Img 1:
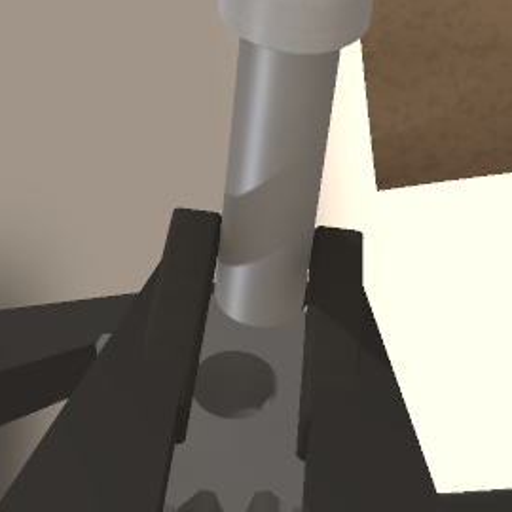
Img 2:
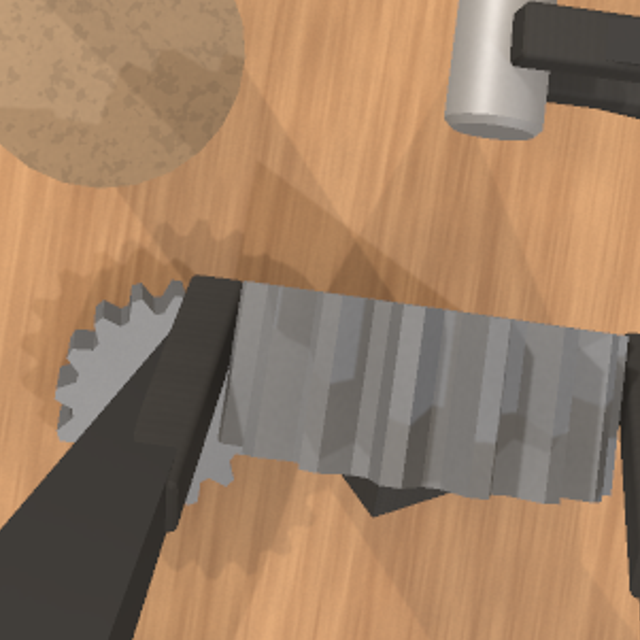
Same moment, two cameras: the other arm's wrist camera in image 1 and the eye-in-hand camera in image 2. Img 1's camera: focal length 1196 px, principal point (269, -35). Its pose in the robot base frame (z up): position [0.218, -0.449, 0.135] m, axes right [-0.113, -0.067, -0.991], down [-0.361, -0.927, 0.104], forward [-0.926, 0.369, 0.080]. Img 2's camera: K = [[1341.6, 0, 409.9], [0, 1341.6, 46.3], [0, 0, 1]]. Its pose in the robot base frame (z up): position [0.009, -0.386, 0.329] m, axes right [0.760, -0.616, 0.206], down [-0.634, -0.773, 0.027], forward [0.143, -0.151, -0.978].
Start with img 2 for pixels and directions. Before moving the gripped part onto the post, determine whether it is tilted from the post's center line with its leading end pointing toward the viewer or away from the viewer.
Toward
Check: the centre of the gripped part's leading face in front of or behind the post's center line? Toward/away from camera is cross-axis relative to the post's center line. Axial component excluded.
In front
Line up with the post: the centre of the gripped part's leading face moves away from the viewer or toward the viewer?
Away
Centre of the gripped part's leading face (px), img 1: (234, 383)
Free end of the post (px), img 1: (258, 298)
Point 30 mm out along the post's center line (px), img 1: (241, 438)
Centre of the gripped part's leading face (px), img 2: (433, 308)
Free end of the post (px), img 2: (492, 132)
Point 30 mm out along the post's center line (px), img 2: (465, 361)
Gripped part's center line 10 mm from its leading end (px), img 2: (423, 388)
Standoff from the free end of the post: 24 mm
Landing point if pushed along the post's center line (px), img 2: (456, 123)
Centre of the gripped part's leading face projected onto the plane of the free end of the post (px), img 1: (247, 271)
